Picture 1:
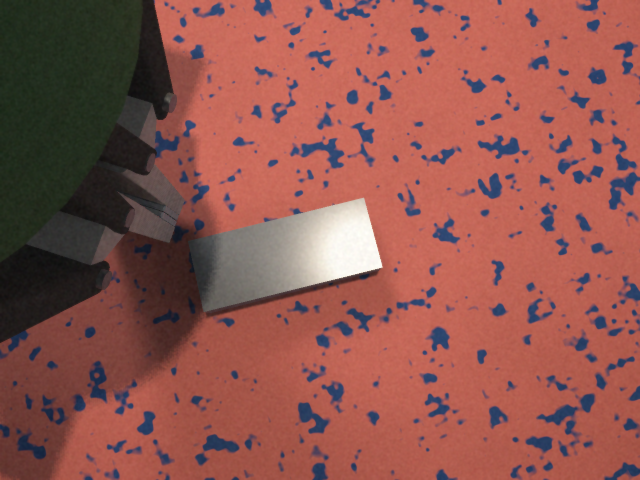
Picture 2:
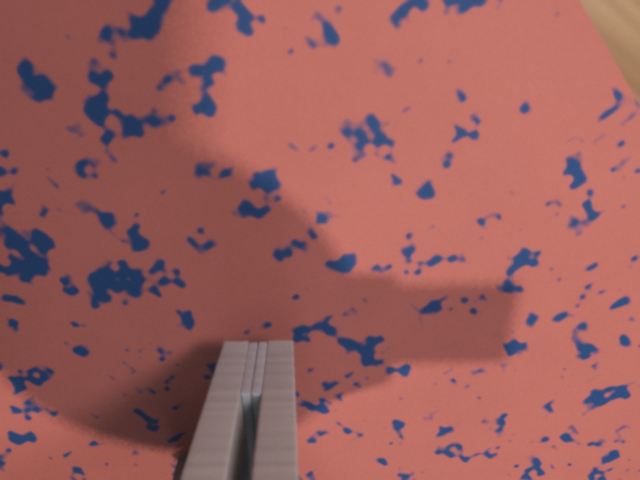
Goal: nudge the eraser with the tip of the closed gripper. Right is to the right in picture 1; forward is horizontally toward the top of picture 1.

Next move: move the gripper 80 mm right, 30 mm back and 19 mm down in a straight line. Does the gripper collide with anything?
Yes.
